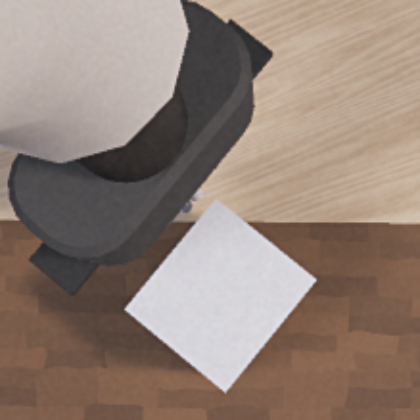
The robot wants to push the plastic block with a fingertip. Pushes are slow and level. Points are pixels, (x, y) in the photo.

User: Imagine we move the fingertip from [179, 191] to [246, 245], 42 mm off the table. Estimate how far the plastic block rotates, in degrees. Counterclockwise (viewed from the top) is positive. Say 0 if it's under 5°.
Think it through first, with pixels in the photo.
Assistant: In the photo, it goes mostly right.
The center of mass is at [225, 296].
The push's line passes above the center of mass.
Pushing right, above the center of mass, turns it clockwise.
Answer: -25
